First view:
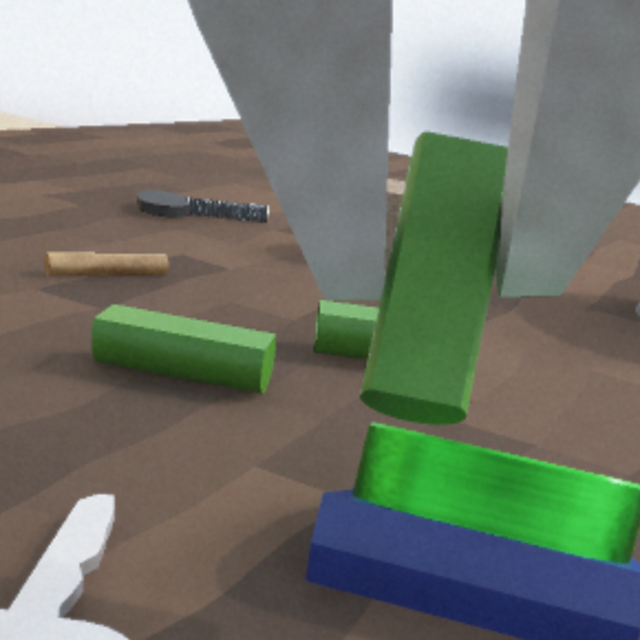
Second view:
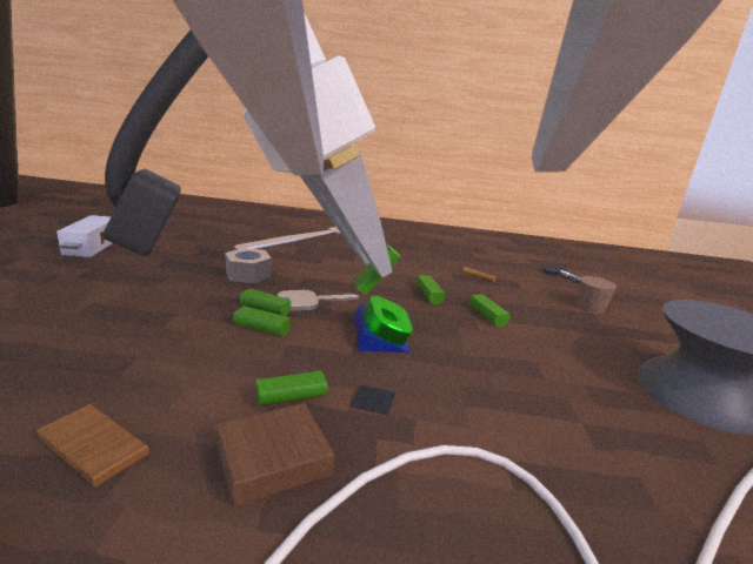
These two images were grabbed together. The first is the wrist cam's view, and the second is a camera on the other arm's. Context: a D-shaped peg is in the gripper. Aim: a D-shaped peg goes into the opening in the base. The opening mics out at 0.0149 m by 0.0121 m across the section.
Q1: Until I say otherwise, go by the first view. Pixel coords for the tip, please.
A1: [412, 407]
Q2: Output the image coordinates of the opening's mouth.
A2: [540, 462]
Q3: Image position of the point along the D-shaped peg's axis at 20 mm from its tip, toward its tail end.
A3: [444, 253]
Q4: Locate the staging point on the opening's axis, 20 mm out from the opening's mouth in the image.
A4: [577, 319]
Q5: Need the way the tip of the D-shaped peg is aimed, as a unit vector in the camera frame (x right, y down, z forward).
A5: [-0.21, 0.97, -0.15]
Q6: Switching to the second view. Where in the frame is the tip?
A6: [359, 287]
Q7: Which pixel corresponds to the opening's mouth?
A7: [388, 314]
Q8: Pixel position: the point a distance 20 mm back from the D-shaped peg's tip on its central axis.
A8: [379, 265]
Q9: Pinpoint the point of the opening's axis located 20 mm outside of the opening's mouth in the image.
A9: [403, 288]
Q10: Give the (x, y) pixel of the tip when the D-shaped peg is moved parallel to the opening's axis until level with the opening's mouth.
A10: [357, 291]
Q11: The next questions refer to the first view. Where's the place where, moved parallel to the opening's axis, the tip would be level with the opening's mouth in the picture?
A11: [407, 429]
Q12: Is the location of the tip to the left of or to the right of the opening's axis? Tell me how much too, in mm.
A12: Left, 17.6 mm
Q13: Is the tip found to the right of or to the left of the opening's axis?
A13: Left
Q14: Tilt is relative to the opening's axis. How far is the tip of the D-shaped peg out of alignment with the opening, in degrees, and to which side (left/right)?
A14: 3 degrees, right
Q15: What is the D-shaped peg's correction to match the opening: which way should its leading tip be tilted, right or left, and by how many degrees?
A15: Left, 3 degrees
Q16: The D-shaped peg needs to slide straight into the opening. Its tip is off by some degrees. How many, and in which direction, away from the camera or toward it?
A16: 15 degrees, toward the camera.
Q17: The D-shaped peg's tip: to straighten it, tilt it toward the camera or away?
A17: Away, by 15°.
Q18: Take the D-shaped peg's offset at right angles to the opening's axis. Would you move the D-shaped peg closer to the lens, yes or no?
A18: No
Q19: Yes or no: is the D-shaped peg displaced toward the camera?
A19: Yes
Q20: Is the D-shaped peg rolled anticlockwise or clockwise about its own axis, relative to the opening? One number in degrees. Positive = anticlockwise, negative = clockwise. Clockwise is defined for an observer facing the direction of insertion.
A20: 8
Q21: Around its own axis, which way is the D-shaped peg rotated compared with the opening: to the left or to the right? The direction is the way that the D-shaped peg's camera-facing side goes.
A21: Right
